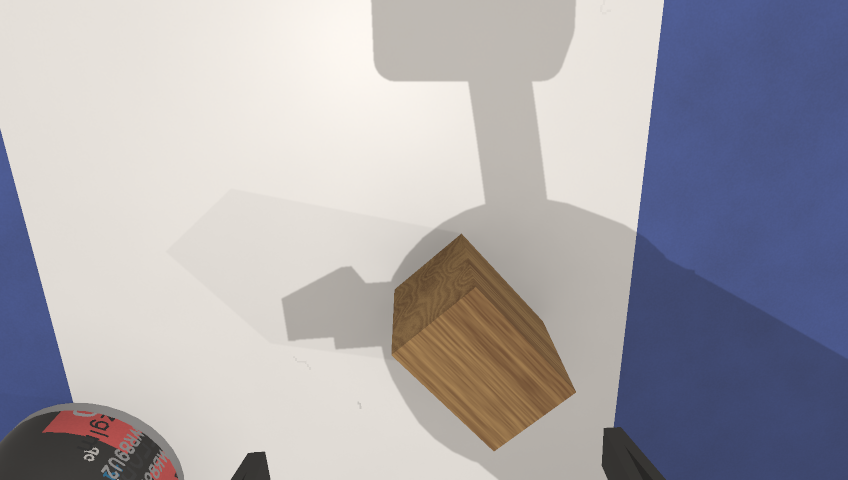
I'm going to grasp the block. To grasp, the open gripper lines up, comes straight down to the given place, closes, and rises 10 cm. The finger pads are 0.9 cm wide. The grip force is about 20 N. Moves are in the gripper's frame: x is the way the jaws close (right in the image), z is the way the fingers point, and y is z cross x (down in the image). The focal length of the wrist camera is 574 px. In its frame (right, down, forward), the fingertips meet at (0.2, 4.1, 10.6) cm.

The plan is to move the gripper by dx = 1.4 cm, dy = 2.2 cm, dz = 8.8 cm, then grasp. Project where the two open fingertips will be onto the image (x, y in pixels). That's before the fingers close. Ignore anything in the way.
(376, 334) and (557, 321)

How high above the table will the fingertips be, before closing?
2.2 cm

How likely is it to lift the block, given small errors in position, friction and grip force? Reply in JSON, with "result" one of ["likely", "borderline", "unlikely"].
{"result": "likely"}
